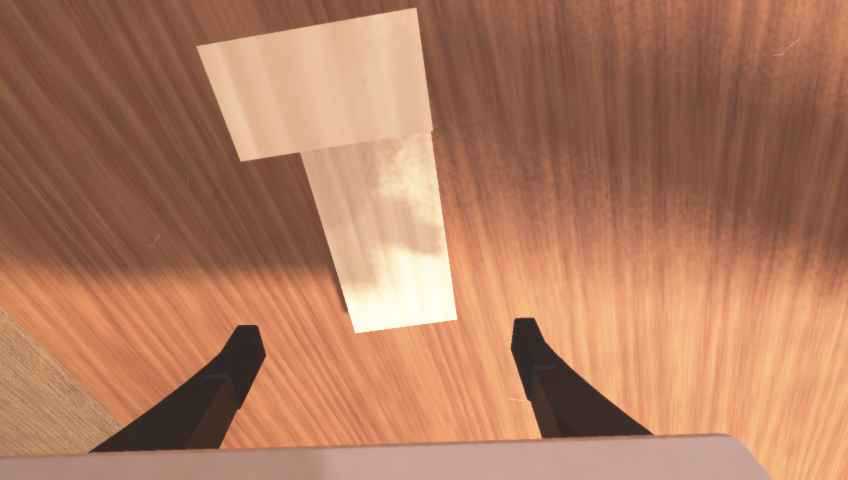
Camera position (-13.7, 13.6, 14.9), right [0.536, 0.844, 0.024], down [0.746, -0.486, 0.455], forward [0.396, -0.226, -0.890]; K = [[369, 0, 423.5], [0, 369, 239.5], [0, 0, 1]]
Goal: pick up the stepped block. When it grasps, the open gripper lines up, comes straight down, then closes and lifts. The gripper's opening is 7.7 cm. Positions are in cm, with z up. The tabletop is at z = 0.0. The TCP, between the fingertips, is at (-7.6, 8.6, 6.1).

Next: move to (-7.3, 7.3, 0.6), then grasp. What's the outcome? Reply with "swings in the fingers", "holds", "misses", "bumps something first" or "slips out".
holds

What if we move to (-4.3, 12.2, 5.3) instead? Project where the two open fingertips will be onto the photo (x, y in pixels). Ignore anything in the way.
(417, 339) and (642, 333)

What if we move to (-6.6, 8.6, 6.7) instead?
(277, 376) and (531, 369)

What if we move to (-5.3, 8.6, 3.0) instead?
(330, 323) and (518, 318)

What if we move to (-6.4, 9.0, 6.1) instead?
(298, 357) and (539, 351)

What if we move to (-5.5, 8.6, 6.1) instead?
(308, 380) and (539, 374)

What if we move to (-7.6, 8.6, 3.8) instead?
(285, 297) and (497, 291)

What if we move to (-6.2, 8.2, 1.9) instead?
(313, 297) and (493, 292)
